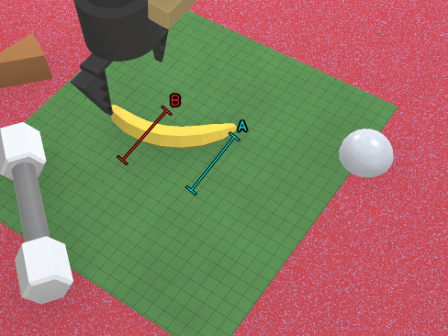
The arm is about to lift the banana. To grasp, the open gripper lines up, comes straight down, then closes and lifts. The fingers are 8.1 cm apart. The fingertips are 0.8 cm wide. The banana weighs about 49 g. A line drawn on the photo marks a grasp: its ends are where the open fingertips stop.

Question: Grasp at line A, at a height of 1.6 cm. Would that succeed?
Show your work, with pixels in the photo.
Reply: Open fingertips: (191, 190) and (234, 136)
Way in: clear.
Between the pads: nothing. They close 1.1 cm to the side of it.
Answer: No.
